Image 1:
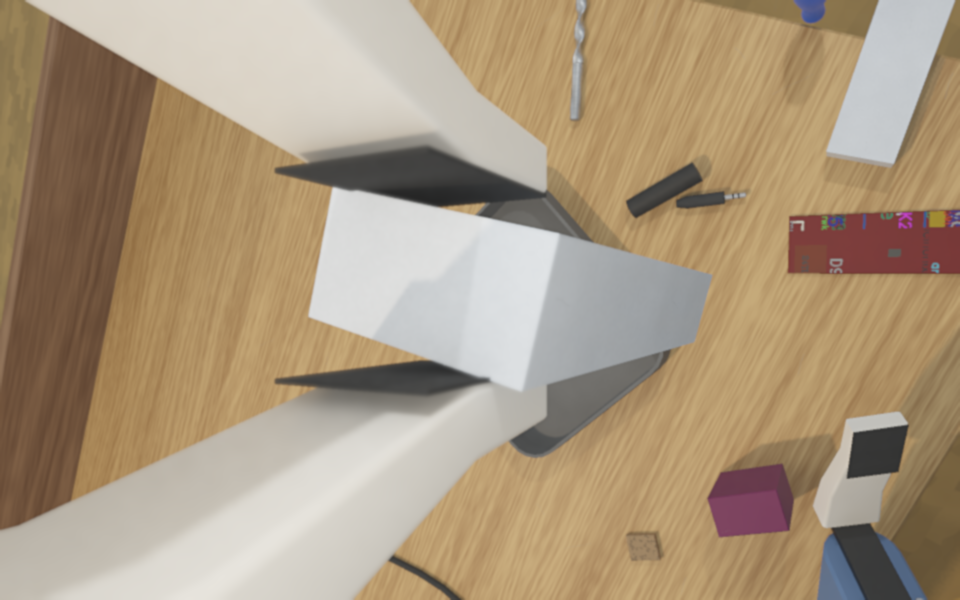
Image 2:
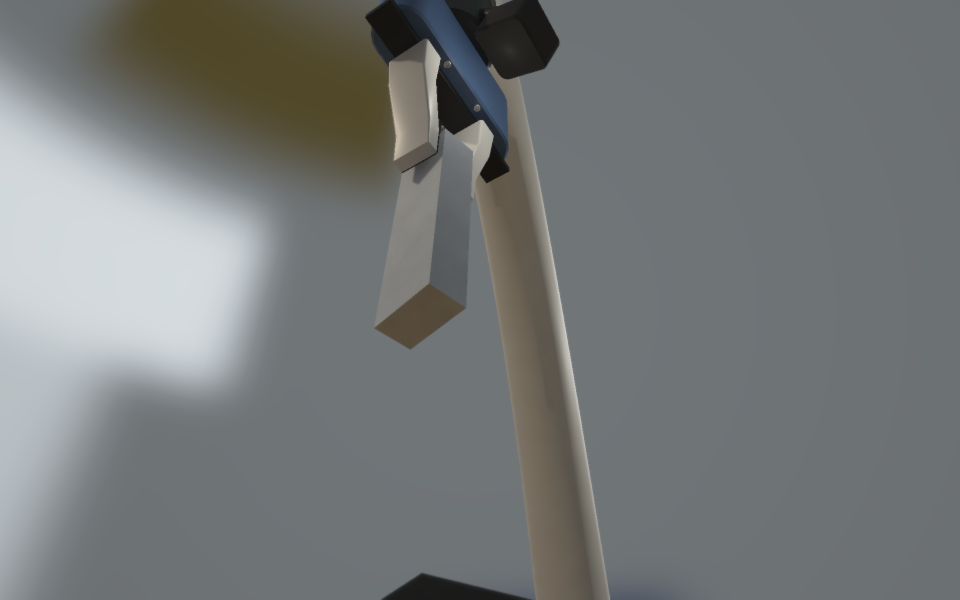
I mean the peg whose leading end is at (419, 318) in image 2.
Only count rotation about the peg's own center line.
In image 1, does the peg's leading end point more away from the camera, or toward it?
away

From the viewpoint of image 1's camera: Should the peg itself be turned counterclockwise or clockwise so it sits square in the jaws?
counterclockwise
